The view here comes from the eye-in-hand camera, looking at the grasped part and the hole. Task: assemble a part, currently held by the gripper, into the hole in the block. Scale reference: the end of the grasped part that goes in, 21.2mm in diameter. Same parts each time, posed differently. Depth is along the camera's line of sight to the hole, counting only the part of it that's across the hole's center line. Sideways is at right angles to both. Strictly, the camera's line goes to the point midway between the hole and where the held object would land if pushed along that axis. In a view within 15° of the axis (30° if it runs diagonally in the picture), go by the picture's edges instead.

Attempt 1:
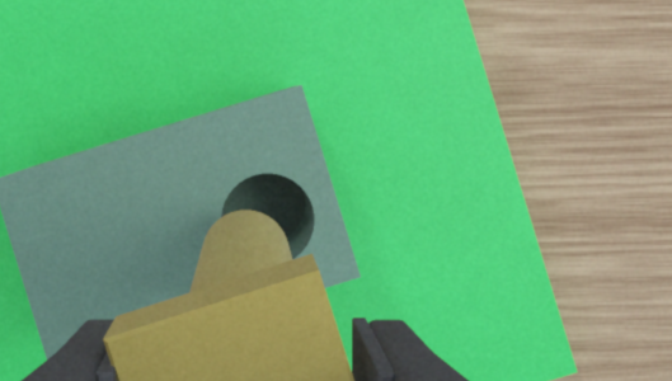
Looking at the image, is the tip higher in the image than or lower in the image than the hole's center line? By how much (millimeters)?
6.6 mm lower
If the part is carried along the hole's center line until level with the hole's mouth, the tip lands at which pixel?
(245, 246)
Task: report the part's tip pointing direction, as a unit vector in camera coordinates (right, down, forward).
[0.00, 0.00, 1.00]
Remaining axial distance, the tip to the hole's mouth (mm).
Unclear from nearly end-on: about 0 to 22 mm. A look from the side would help.

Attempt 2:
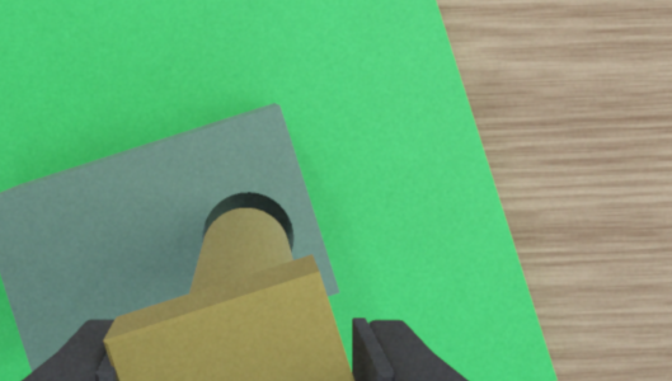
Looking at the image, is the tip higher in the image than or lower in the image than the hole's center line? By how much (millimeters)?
0.8 mm lower
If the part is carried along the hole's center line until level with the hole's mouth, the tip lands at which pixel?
(245, 240)
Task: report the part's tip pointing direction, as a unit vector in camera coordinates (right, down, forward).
[0.00, -0.01, 1.00]
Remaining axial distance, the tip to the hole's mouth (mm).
Unclear from nearly end-on: about 2 to 28 mm. A look from the side would help.

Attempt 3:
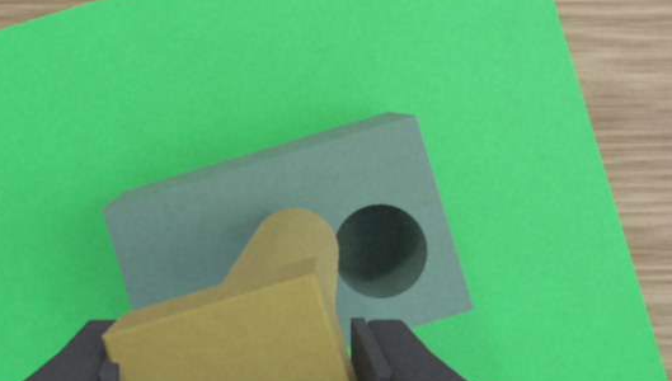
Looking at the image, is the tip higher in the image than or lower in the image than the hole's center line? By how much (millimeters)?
1.5 mm higher
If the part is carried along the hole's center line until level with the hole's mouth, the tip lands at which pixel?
(292, 245)
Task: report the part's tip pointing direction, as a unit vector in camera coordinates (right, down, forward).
[0.11, -0.01, 0.99]
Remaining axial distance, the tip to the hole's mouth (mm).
Unclear from nearly end-on: about 0 to 20 mm. A look from the side would help.

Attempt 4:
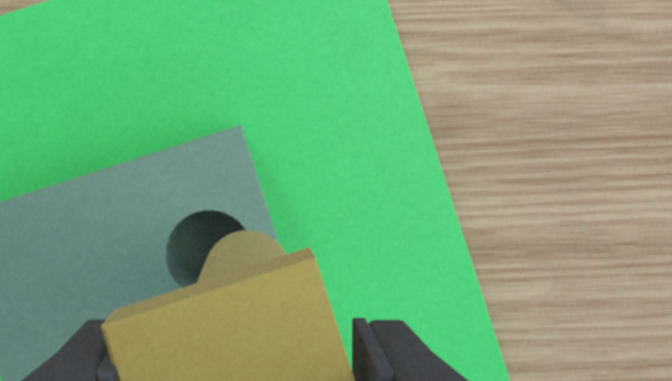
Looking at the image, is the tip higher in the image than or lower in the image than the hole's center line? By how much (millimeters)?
0.6 mm lower
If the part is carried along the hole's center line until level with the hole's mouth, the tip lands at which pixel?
(247, 256)
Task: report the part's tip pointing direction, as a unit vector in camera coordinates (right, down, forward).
[0.01, 0.06, 1.00]
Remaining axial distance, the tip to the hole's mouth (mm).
Unclear from nearly end-on: about 13 to 40 mm. A look from the side would help.

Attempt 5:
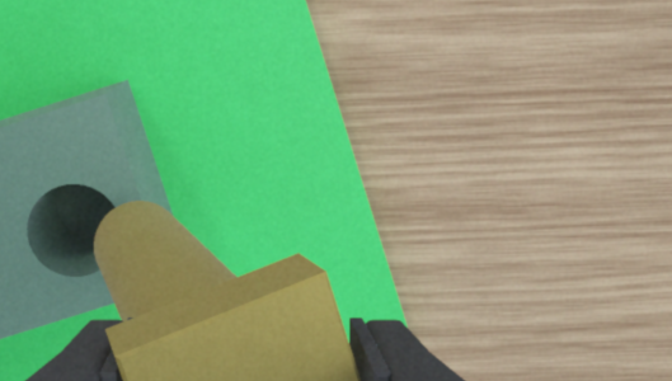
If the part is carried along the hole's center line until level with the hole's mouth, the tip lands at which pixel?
(143, 233)
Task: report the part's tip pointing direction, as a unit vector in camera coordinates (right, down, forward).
[-0.25, -0.03, 0.97]
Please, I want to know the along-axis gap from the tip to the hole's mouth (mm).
10.8
